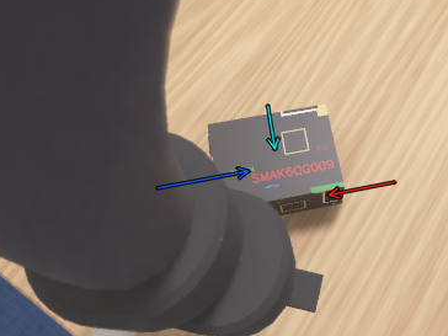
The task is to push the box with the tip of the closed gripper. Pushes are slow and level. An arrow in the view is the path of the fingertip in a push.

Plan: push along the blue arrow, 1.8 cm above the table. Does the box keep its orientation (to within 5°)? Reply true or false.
true
